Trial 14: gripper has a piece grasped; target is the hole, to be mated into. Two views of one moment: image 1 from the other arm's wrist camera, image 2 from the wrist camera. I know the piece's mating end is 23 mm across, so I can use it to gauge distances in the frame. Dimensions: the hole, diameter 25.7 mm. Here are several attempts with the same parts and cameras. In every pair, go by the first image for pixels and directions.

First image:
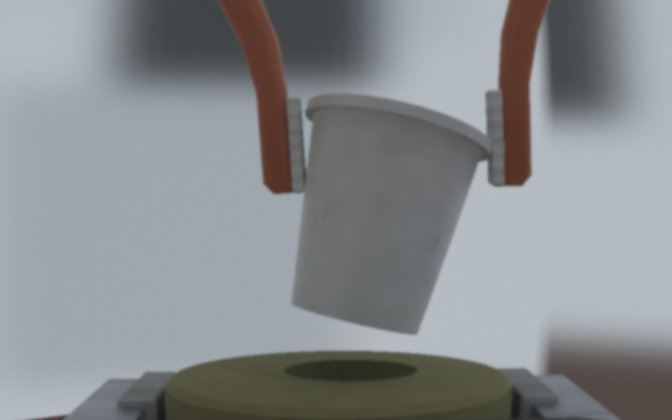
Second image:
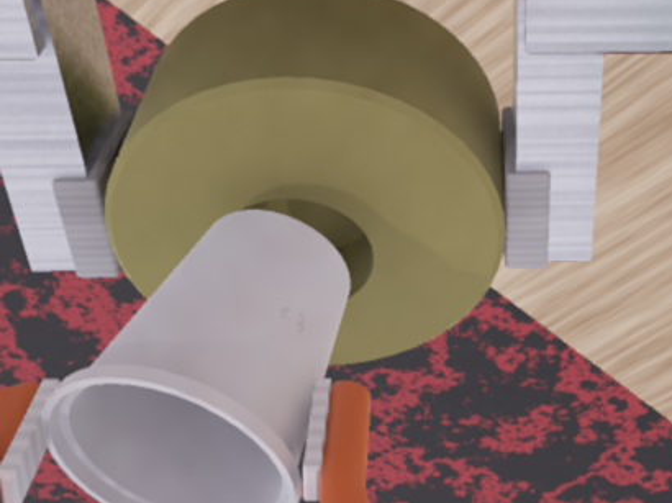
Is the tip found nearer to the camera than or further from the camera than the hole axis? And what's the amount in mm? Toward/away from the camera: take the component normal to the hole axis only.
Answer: 8.4 mm nearer
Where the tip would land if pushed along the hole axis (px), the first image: (354, 376)
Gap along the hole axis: 10.5 mm

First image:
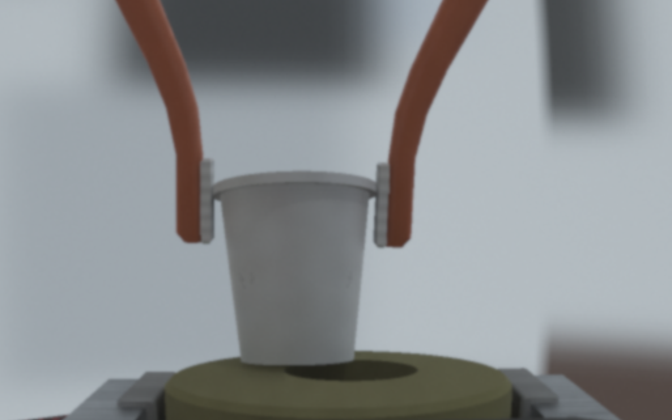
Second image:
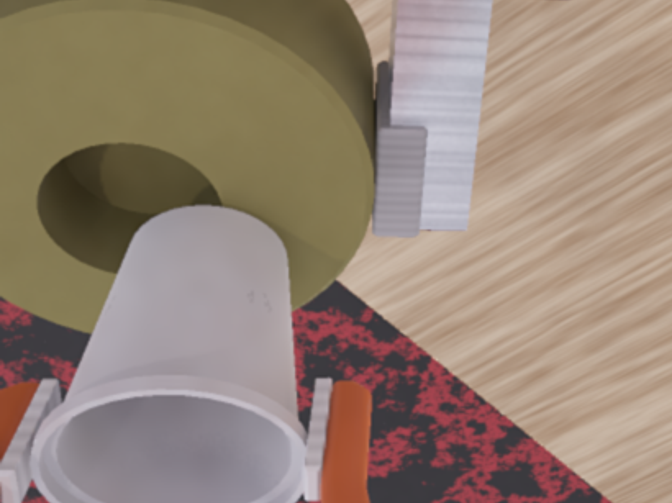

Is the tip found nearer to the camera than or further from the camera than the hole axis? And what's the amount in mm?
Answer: 8.6 mm further
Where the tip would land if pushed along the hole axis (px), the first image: (297, 363)
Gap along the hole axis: 0.7 mm

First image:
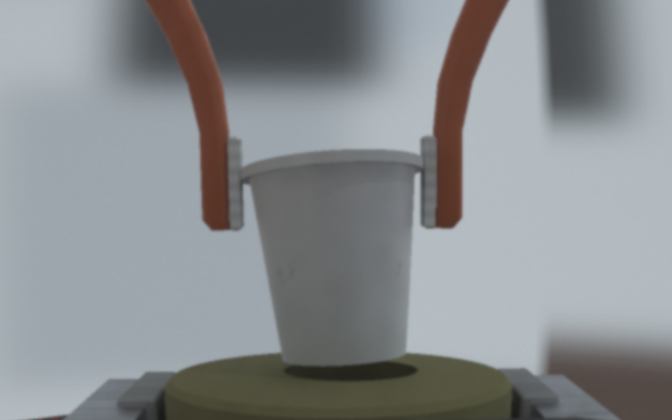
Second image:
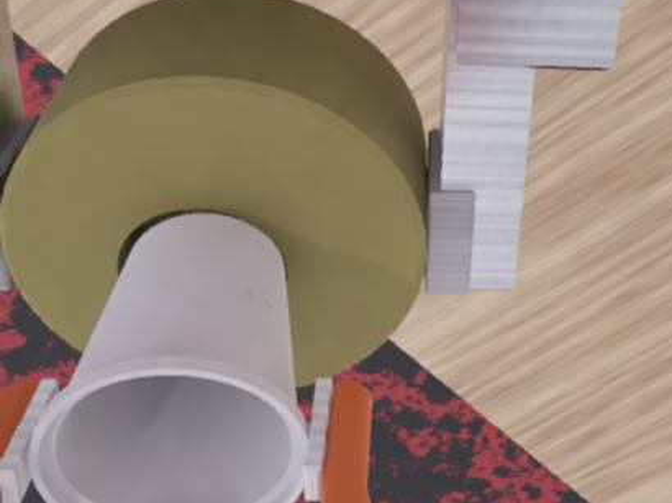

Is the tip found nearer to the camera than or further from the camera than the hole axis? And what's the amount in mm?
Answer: 3.0 mm nearer
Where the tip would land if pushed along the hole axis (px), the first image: (344, 371)
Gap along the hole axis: 3.1 mm

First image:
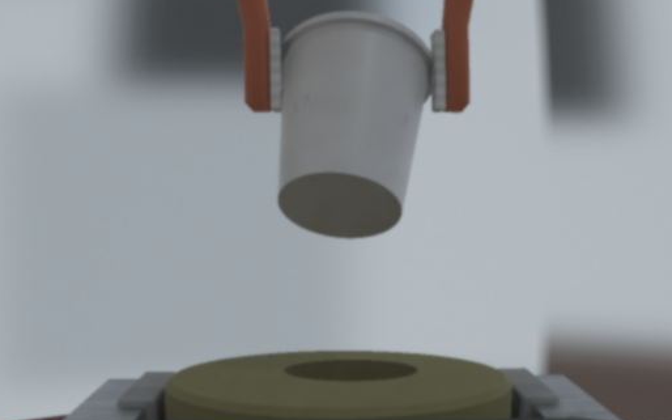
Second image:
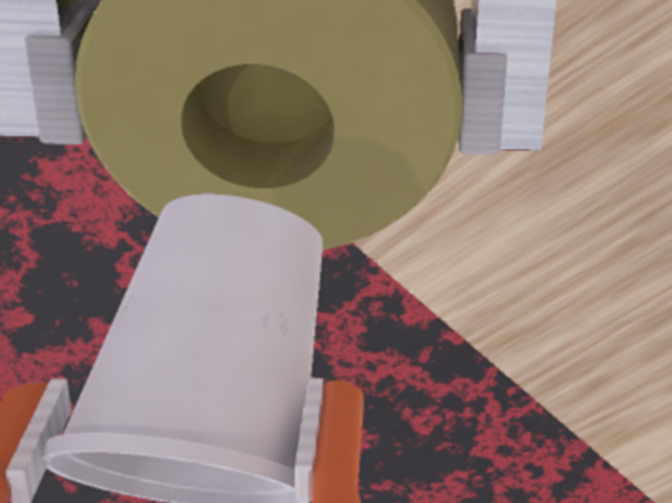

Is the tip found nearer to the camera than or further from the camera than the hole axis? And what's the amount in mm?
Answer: 2.9 mm nearer
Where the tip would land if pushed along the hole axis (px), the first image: (341, 371)
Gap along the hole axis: 30.4 mm

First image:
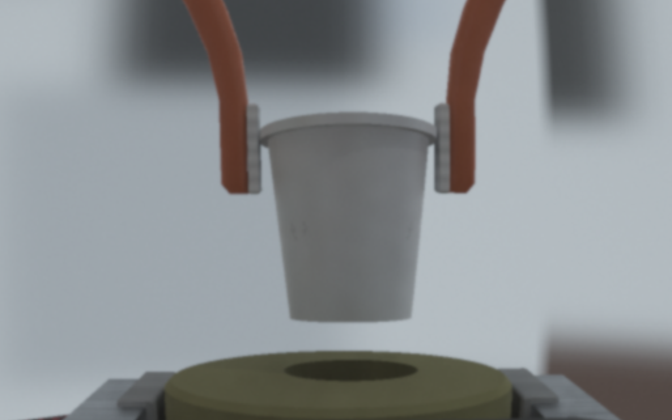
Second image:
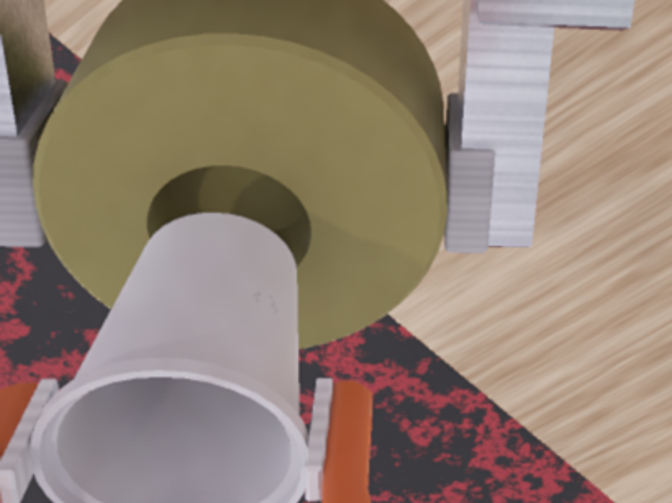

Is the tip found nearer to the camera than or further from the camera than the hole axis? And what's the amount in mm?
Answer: 0.0 mm
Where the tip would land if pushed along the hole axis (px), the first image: (350, 369)
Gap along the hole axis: 9.9 mm

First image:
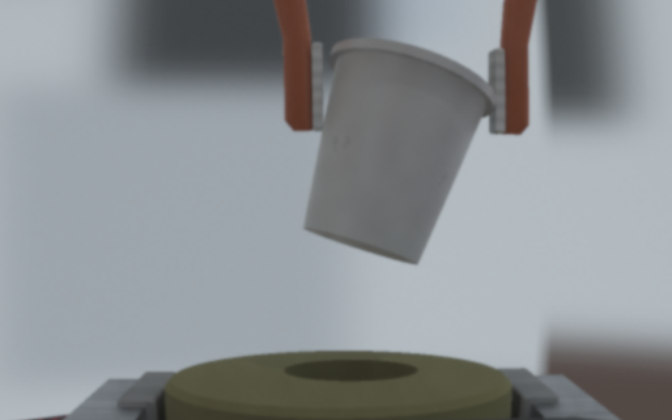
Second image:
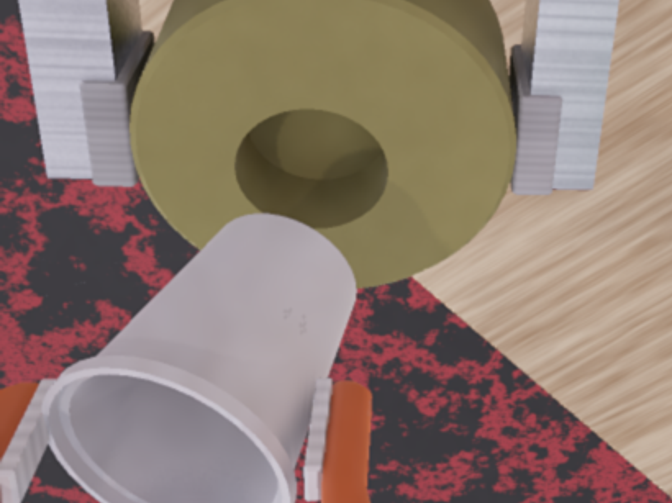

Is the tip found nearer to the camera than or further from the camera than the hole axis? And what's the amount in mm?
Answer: 1.6 mm further
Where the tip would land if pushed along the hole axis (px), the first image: (361, 368)
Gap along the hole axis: 23.4 mm
